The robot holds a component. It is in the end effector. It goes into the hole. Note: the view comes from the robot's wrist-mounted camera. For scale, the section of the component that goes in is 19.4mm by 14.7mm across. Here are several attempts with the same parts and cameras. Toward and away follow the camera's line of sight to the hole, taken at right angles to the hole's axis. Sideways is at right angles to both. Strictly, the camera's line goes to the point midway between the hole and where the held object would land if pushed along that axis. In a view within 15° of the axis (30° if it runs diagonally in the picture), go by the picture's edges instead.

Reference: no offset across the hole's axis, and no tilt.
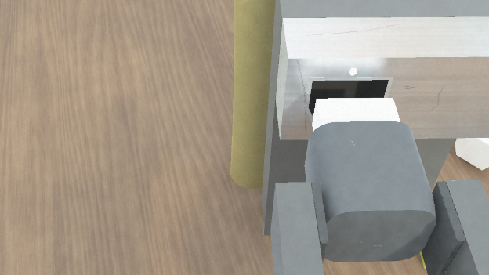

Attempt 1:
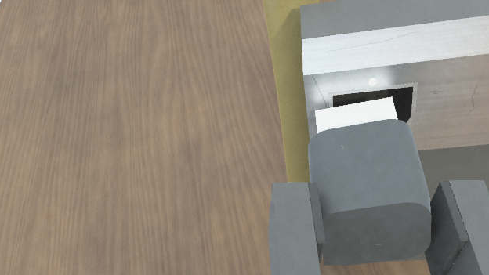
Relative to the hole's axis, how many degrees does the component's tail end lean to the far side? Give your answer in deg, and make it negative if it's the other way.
+2
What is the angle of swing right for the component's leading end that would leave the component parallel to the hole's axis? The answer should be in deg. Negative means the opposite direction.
+1
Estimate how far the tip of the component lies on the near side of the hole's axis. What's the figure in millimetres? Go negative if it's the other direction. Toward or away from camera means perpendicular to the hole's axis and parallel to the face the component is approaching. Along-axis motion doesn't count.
-1
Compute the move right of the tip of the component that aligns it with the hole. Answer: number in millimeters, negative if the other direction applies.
+5
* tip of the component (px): x=355, y=125
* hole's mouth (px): x=372, y=115
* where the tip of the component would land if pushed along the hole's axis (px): x=355, y=122
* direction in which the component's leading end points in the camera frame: [0.04, -0.75, 0.67]

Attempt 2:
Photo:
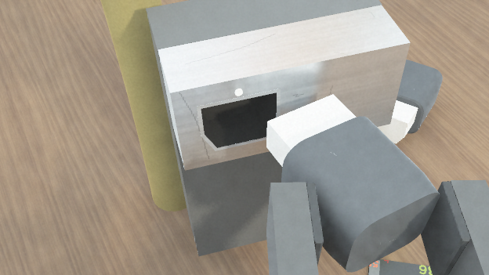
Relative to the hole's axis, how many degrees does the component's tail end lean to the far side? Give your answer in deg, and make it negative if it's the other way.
+5
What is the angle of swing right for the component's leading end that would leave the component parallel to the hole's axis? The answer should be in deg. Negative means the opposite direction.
+14
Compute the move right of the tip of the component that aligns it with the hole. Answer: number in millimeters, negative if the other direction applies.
-13
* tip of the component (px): x=298, y=128
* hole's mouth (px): x=240, y=122
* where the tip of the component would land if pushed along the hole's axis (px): x=289, y=109
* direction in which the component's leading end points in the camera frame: [-0.49, -0.70, 0.53]

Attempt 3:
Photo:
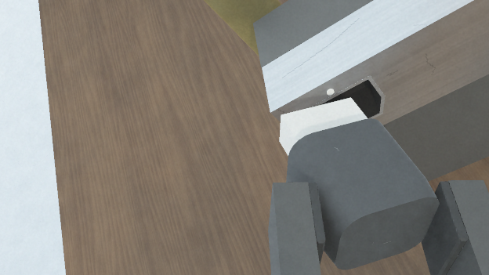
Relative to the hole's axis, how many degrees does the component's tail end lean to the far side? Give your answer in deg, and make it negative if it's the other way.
-5
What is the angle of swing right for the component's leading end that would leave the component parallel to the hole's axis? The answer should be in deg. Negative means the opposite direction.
+15
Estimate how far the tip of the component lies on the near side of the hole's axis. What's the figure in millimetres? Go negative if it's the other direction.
+10
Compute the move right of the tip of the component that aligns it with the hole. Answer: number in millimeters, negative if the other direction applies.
+10
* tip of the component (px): x=313, y=127
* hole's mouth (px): x=346, y=110
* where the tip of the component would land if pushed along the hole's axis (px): x=306, y=97
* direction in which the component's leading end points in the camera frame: [-0.33, -0.72, 0.61]

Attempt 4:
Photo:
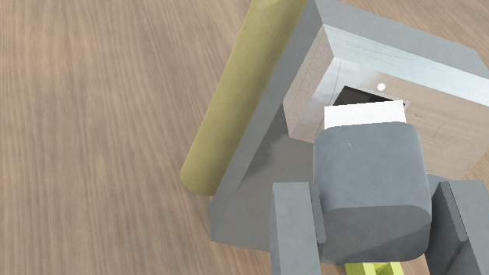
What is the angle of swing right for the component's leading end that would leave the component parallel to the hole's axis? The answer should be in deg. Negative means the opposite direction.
-9
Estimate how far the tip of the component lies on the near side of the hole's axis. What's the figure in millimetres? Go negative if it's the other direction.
+7
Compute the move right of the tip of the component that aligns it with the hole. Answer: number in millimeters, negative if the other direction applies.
+1
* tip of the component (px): x=362, y=125
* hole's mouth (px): x=361, y=115
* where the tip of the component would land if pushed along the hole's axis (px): x=353, y=98
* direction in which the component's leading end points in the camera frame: [0.10, -0.74, 0.66]

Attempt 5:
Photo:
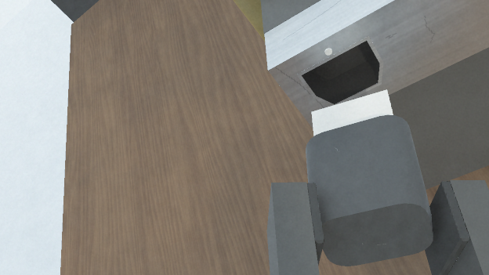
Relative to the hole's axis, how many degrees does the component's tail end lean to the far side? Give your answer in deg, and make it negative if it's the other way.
-2
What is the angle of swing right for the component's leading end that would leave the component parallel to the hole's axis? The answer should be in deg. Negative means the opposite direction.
-2
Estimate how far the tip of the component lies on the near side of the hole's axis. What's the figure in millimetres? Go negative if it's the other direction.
0
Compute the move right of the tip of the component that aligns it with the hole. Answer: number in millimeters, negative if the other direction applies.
0
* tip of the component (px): x=354, y=120
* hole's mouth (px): x=344, y=76
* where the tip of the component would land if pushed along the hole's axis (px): x=344, y=76
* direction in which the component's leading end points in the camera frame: [0.03, -0.78, 0.63]

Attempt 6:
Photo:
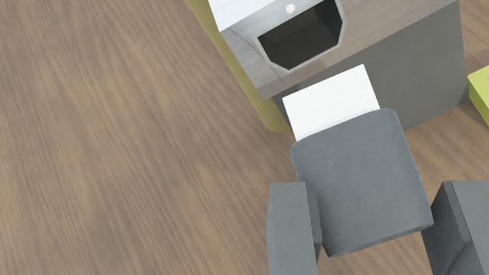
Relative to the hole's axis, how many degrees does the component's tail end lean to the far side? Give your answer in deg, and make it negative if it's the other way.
+20
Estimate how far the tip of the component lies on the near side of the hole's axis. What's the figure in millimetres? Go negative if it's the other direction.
-4
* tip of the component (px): x=326, y=90
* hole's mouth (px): x=304, y=37
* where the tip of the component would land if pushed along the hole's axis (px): x=306, y=48
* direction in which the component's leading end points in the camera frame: [-0.29, -0.94, 0.18]

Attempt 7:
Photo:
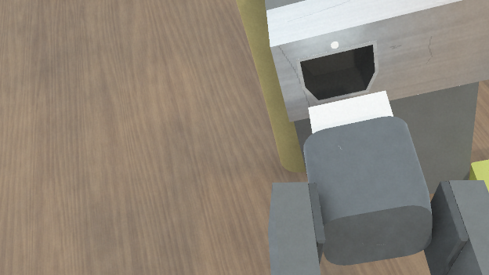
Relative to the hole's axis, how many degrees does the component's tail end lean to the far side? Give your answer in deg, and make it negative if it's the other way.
0
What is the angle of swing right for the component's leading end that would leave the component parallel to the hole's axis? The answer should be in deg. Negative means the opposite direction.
0
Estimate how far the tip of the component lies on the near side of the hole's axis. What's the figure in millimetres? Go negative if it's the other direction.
0
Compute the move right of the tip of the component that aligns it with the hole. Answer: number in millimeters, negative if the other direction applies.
0
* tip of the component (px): x=349, y=119
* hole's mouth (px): x=339, y=74
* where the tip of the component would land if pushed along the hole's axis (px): x=339, y=75
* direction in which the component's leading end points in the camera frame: [-0.02, -0.79, 0.62]
